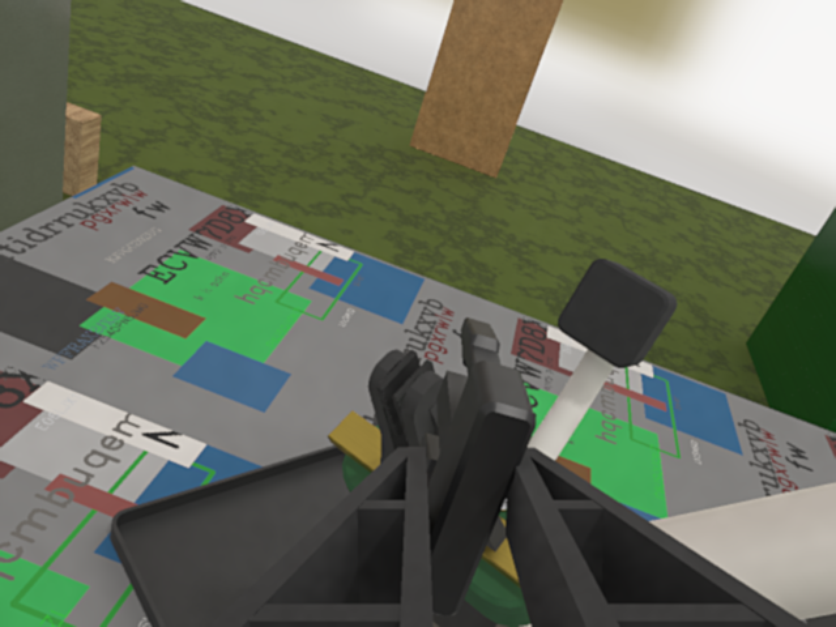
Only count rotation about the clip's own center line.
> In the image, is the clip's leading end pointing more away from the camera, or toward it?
away
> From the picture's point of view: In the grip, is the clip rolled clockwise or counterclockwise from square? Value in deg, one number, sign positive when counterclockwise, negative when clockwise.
-17
